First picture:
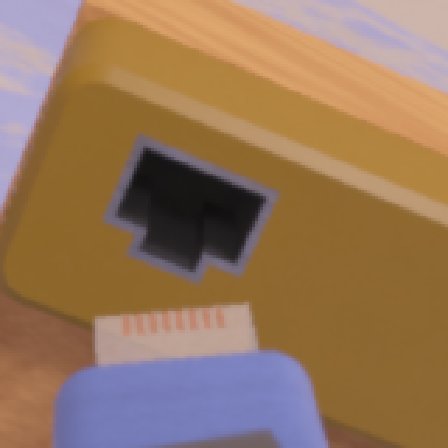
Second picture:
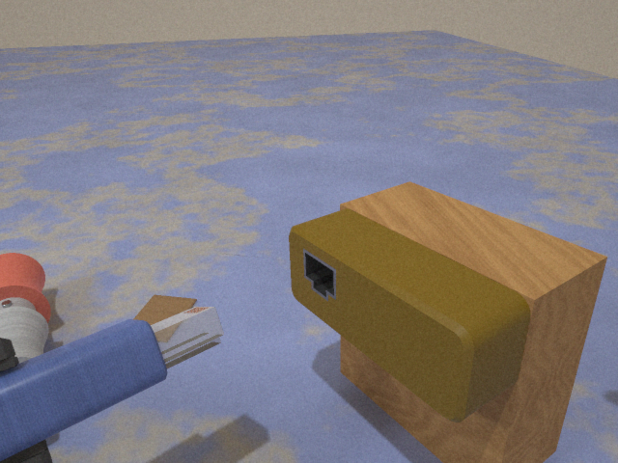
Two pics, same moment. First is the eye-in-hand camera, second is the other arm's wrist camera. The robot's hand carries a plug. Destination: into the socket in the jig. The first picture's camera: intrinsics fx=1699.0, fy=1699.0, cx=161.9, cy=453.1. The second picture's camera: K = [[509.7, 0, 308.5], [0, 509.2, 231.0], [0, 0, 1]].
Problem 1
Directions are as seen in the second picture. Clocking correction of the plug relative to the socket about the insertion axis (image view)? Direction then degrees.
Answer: CW 27 deg
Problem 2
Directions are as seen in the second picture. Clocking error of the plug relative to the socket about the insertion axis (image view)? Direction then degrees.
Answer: CCW 27 deg
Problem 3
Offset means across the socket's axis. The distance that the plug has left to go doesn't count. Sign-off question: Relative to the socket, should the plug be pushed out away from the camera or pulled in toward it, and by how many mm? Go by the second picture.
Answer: In toward the camera, 1 mm
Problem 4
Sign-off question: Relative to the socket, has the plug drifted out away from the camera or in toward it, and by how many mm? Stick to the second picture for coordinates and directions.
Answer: Out away from the camera, 1 mm
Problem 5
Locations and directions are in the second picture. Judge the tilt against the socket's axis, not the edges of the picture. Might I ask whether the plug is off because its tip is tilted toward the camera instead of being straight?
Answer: No
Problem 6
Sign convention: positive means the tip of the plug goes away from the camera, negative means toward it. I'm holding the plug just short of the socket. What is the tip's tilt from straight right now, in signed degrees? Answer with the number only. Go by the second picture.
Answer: 4
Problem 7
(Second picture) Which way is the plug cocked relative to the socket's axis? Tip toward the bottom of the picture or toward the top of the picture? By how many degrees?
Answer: up, 2°
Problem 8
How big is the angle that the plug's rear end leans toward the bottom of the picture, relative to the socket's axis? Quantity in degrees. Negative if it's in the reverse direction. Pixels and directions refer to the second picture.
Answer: 2
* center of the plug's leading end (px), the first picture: [175, 349]
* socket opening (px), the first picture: [190, 206]
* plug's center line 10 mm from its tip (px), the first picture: [181, 408]
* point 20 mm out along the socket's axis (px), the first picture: [186, 286]
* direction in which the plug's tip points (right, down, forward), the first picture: [-0.04, -0.47, 0.88]
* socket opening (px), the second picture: [319, 273]
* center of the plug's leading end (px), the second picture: [209, 319]
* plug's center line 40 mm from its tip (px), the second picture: [21, 403]
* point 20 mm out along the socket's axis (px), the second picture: [252, 300]
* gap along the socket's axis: 31 mm
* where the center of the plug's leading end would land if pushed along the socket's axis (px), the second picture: [318, 275]
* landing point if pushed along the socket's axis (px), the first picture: [183, 213]
